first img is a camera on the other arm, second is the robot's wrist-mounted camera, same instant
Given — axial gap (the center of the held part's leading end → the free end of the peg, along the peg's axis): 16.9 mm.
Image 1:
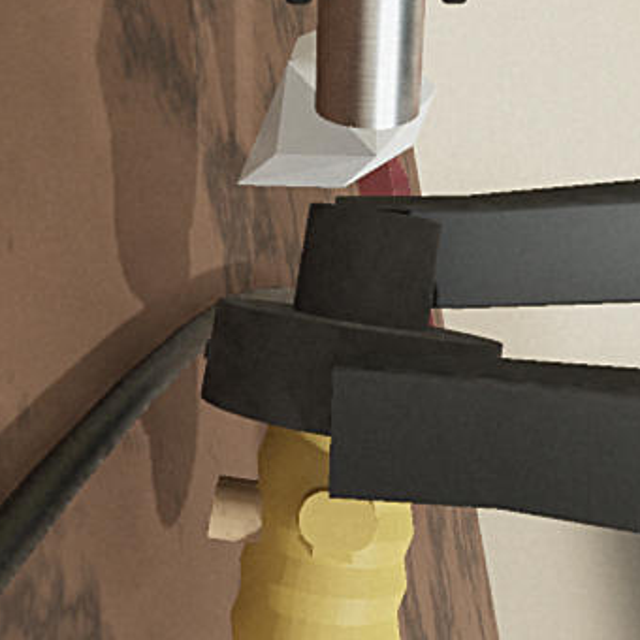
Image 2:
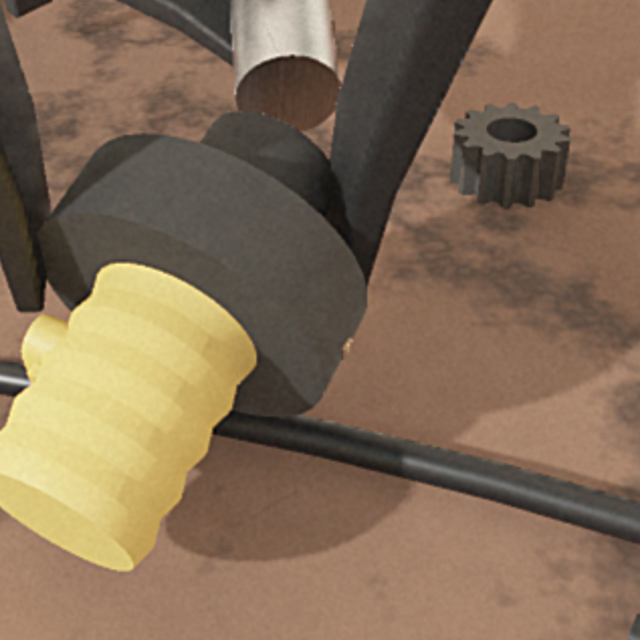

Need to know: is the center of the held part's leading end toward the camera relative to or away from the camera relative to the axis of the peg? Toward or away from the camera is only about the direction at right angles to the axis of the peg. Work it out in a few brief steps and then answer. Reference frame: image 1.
Image 1: leading end at (375, 213), peg at (367, 108)
Image 2: leading end at (273, 162), peg at (288, 95)
Let g be the gap along the axis, d the offset away from image 1's camera, and s the offset to the right in image 1
s ≈ 2.1 mm
In image 1 it looks 17.0 mm out along the axis: 0.93 g - 0.37 d = 17.0
In image 2 it looks -3.3 mm across the axis (right is positive): 1.0 d + 0.09 s = -3.3
Solving: g = 16.9 mm, d = -3.5 mm
=> Toward
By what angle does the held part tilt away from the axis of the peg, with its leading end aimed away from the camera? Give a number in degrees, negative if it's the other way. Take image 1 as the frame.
30
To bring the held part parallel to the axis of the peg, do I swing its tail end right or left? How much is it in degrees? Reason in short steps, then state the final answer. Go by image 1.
Leading end at (375, 213)
50 mm back along its center line: (326, 546)
If it were straight, that would be at (364, 472)
The difference has a component of 33.3 px left
At about 6.08 px/mm, that's 33.3 / 6.08 = 5.5 mm
Its tail end leans asin(5.5 / 50) = 6° that way, so its leading end points right
=> Right, 6 degrees
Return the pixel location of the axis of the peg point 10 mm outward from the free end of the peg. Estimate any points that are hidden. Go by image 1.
(365, 164)
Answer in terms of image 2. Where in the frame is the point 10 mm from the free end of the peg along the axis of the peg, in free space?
(292, 138)
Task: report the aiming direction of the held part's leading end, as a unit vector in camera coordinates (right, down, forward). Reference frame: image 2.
[0.47, -0.77, 0.43]
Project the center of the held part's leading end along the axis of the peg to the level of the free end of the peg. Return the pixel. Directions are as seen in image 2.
(266, 87)
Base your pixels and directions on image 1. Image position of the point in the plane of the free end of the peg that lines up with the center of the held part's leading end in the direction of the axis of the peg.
(380, 117)
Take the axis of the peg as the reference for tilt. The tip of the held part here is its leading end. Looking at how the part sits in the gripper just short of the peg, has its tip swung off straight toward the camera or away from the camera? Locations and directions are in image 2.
Its tip has swung 5° toward the camera.
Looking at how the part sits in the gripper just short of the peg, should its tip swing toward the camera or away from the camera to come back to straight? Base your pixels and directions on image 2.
Its tip should swing 5° away from the camera.
